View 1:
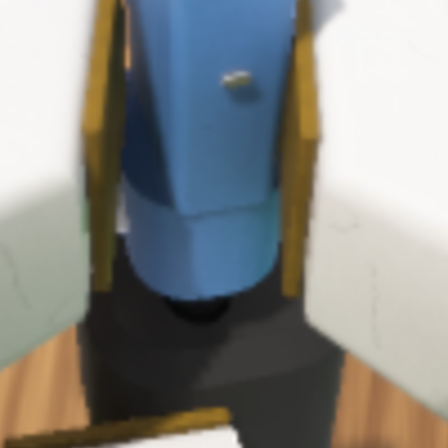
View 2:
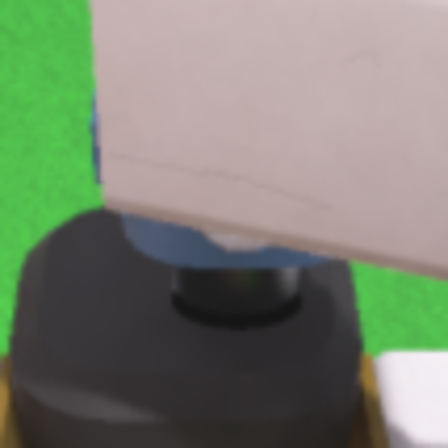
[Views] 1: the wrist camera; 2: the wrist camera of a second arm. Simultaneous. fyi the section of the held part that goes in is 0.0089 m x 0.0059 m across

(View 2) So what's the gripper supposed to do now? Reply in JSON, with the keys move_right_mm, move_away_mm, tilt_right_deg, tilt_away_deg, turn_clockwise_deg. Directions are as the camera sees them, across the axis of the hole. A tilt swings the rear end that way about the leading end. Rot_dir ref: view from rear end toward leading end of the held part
{"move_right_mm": 0.1, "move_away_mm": 0.0, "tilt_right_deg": 0, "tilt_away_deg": 0, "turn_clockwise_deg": 0}

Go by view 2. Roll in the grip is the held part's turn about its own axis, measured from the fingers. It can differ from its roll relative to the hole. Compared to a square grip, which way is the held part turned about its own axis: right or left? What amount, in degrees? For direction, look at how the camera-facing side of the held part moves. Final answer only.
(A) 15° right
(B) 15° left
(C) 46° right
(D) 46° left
A
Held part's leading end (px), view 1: [194, 272]
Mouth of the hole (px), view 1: [194, 281]
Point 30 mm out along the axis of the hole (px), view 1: [199, 10]
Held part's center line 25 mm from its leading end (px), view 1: [199, 52]
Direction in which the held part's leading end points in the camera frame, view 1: [-0.02, 0.74, 0.67]
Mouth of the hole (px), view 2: [236, 300]
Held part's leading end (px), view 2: [236, 287]
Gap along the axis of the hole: 1 mm
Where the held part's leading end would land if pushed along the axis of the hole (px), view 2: [235, 300]
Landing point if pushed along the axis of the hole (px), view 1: [194, 280]

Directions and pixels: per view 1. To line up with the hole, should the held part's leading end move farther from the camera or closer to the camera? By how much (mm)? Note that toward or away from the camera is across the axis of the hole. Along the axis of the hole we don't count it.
0 mm
